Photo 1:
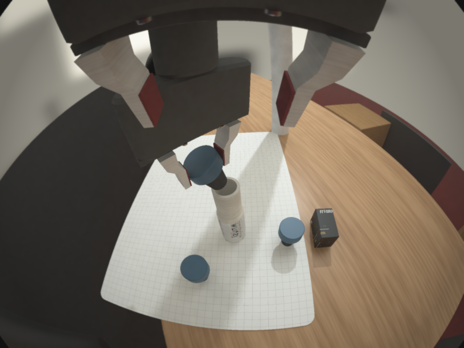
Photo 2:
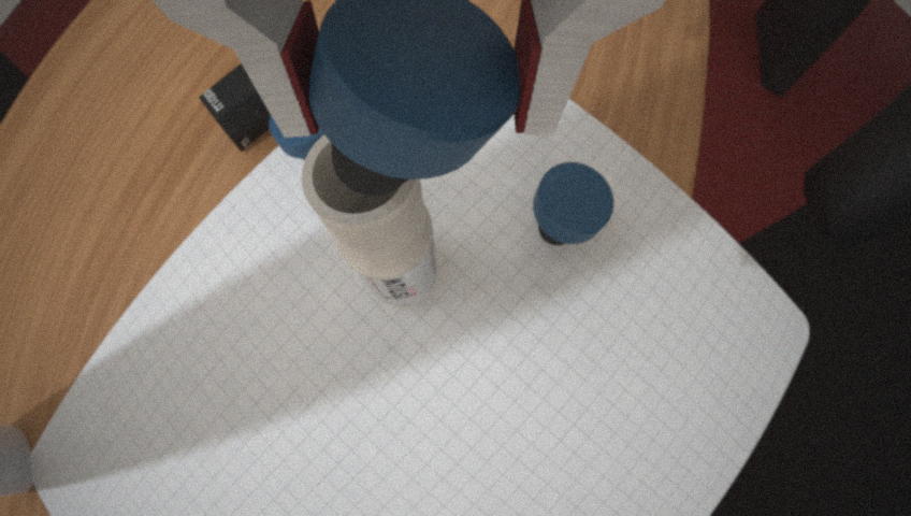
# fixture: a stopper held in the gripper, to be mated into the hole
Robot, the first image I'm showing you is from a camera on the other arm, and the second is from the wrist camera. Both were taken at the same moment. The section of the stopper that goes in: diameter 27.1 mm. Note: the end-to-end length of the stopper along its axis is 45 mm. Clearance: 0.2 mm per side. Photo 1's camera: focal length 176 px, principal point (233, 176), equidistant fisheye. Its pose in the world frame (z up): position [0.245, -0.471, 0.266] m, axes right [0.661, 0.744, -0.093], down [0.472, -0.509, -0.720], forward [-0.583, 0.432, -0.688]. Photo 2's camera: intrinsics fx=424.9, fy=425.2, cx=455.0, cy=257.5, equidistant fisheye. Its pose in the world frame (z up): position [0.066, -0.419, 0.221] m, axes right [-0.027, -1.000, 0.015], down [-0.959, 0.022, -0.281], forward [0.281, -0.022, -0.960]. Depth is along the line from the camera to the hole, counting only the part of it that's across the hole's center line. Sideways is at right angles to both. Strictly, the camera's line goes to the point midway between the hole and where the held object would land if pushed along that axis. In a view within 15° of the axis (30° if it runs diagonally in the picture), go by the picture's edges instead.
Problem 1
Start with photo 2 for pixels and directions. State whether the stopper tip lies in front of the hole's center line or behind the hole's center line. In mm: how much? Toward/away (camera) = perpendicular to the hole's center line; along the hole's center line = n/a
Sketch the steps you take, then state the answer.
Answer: Photo 2: leading end at (371, 159), hole at (358, 168)
Photo 1: leading end at (218, 182), hole at (225, 186)
Let g be the gap along the axis, d the offset away from photo 2's camera, and s the offset to the right in photo 2
s ≈ 4.2 mm
In photo 2 it looks 1.0 mm out along the axis: 0.51 g + 0.86 d - 0.03 s = 1.0
In photo 1 it looks 6.7 mm out along the axis: 0.69 g - 0.43 d - 0.58 s = 6.7
Solving: g = 10.3 mm, d = -4.8 mm
Answer: 4.8 mm in front
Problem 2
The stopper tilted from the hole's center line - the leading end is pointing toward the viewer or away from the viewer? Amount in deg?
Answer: 9° away
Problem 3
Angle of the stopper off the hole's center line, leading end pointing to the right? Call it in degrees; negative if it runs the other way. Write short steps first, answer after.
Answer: Leading end at (371, 159)
30 mm back along its center line: (404, 92)
If it were straight, that would be at (347, 86)
The difference has a component of 51.6 px to the right
At about 5.04 px/mm, that's 51.6 / 5.04 = 10.2 mm
Its back end leans asin(10.2 / 30) = 20° that way, so its leading end points to the left
Answer: -20
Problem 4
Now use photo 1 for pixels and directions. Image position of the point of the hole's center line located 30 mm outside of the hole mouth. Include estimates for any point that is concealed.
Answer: (221, 167)
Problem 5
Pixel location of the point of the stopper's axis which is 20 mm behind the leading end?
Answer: (210, 173)
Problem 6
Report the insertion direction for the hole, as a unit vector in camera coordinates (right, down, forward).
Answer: [0.09, 0.72, 0.69]
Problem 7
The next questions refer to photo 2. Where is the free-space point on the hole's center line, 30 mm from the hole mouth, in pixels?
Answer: (333, 106)
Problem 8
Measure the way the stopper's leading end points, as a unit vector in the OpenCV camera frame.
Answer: [-0.39, 0.25, 0.89]
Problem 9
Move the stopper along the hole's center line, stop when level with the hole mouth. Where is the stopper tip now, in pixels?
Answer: (377, 177)
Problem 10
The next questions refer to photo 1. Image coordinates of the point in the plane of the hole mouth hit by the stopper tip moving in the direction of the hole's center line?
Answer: (220, 188)
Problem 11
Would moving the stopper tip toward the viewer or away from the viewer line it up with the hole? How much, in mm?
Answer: 0.3 mm away
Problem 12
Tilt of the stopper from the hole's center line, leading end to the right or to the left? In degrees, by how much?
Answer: 19° right
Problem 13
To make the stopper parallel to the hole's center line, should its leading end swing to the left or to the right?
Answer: Left
